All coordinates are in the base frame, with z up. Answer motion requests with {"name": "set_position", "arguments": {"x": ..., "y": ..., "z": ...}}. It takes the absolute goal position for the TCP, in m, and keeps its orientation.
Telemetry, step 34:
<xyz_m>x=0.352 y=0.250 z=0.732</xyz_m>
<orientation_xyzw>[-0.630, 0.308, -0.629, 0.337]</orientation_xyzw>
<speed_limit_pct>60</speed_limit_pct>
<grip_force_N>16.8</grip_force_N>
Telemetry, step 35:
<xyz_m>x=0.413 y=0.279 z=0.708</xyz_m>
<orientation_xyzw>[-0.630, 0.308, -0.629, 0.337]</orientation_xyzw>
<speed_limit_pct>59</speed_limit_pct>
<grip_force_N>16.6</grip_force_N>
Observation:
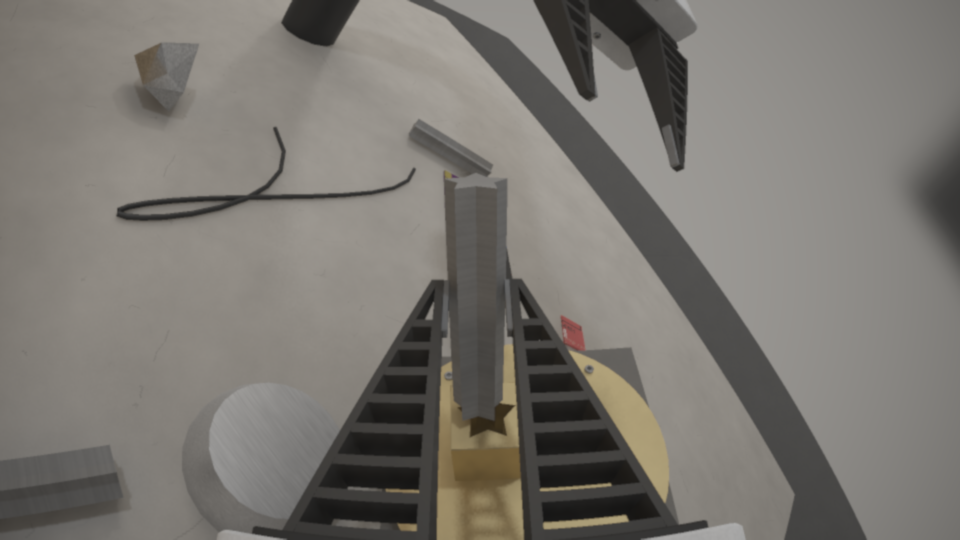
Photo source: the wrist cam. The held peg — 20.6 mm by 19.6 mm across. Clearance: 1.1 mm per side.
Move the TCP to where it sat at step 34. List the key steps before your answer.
Now at x=0.413 y=0.279 z=0.708
Move by x=-0.061 y=-0.029 z=0.024
x: 0.413 - 0.061 = 0.352
y: 0.279 - 0.029 = 0.250
z: 0.708 + 0.024 = 0.732
Final answer: {"name": "set_position", "arguments": {"x": 0.352, "y": 0.250, "z": 0.732}}

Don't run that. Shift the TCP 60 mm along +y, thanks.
{"name": "set_position", "arguments": {"x": 0.413, "y": 0.339, "z": 0.708}}

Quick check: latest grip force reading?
16.6 N
